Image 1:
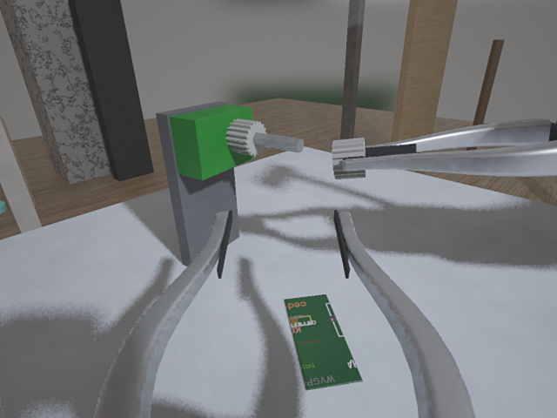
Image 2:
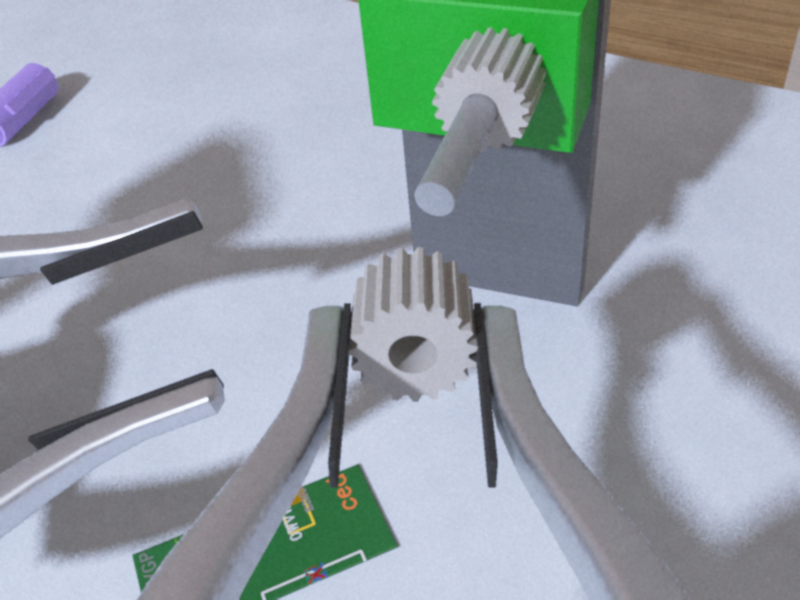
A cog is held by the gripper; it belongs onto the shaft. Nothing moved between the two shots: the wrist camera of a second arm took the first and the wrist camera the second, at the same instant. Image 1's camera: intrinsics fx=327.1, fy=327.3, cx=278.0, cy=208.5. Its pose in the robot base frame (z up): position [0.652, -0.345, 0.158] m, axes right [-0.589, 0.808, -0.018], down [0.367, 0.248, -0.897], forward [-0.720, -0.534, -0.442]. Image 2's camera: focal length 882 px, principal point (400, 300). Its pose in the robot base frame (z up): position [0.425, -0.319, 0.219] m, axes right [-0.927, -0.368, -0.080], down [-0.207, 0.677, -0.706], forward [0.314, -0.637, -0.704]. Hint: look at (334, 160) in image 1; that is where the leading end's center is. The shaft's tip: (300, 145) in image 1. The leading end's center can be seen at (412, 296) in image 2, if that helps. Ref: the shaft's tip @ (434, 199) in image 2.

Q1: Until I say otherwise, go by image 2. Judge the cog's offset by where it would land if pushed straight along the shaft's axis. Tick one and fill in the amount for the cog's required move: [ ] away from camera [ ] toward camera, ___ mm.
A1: Toward camera, 4.8 mm
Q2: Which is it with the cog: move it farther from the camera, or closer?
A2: Move it closer to the camera, 4.8 mm.
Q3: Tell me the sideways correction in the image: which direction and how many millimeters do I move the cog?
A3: Left, 4.8 mm
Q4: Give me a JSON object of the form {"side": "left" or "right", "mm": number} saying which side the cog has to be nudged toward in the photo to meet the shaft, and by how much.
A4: {"side": "left", "mm": 4.8}
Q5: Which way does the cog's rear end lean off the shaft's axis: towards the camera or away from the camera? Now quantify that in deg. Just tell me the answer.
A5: 15.8 degrees towards
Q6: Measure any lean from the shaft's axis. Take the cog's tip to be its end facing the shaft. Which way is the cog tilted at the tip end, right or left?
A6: Left
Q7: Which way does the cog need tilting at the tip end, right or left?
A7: Right
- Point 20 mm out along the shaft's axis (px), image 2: (402, 261)
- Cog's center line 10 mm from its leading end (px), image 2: (412, 328)
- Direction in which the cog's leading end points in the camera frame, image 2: [0.01, -0.60, 0.80]
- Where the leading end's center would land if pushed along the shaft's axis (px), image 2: (447, 224)
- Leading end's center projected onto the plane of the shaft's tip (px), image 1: (302, 154)
